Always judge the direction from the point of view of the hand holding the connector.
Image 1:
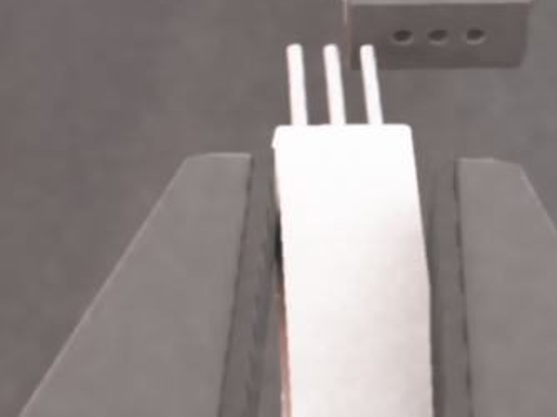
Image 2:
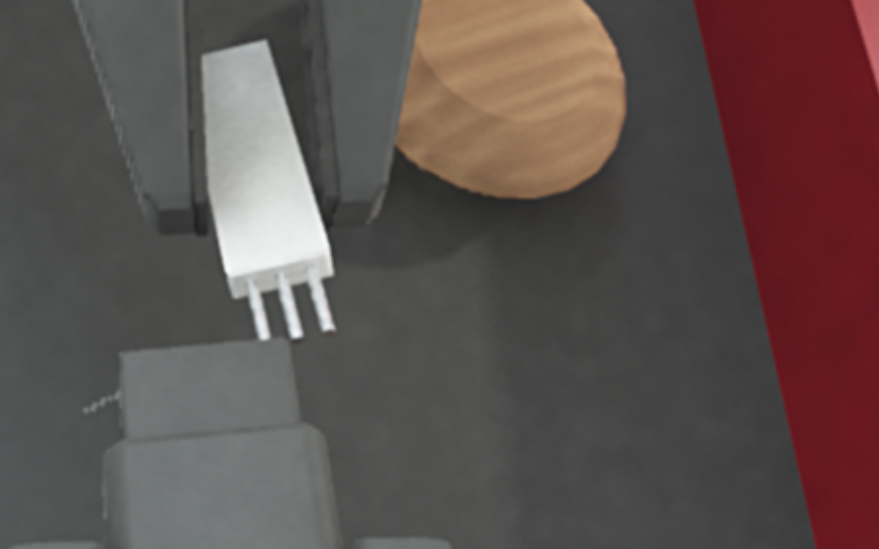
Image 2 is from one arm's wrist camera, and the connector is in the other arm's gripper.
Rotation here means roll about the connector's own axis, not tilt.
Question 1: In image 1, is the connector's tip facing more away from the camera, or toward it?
Away
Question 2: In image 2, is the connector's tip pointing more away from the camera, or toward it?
Toward
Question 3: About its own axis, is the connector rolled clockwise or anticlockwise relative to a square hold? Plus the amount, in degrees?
Clockwise, 9 degrees
